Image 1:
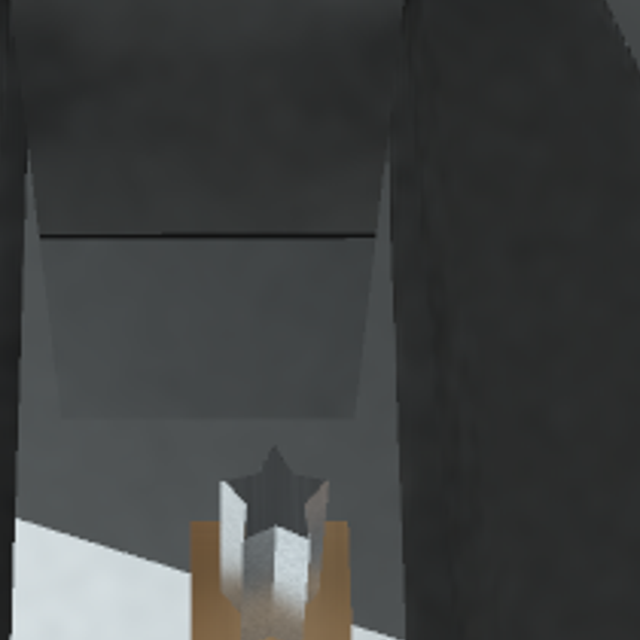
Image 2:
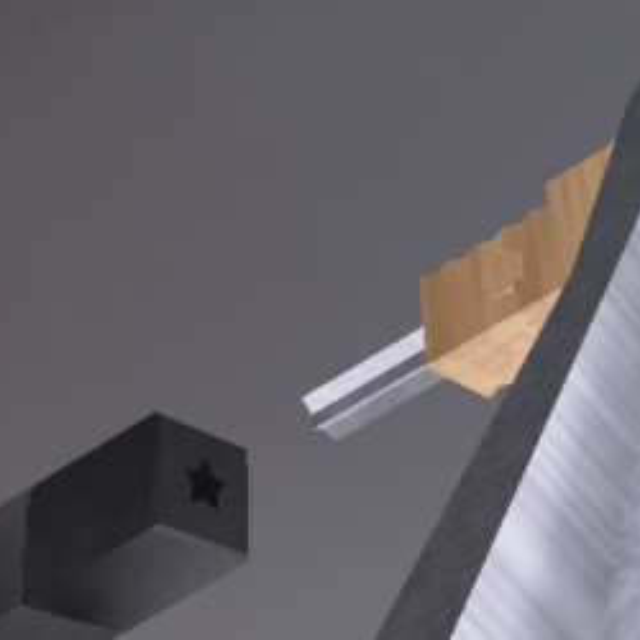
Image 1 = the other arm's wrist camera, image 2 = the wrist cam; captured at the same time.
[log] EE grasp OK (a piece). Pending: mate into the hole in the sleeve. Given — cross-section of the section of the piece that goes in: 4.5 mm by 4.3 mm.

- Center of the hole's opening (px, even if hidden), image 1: (207,285)
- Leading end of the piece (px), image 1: (275,496)
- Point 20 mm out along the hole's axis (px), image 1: (208,485)
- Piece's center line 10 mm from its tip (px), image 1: (271,579)
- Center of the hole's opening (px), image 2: (204,484)
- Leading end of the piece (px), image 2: (322,415)
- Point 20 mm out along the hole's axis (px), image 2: (387,377)
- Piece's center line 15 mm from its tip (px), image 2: (466,330)
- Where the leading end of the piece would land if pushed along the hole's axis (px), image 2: (178,499)
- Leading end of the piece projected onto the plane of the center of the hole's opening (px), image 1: (284,341)
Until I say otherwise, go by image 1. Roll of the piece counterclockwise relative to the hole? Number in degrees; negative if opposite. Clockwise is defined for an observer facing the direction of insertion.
0.0
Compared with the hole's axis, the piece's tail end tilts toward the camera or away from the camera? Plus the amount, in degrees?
0.3 degrees toward
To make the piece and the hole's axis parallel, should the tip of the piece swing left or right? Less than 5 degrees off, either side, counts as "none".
none
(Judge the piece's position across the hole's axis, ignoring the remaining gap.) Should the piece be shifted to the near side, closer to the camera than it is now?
No
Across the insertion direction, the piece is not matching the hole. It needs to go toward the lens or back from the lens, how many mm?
Back from the lens, 2 mm.
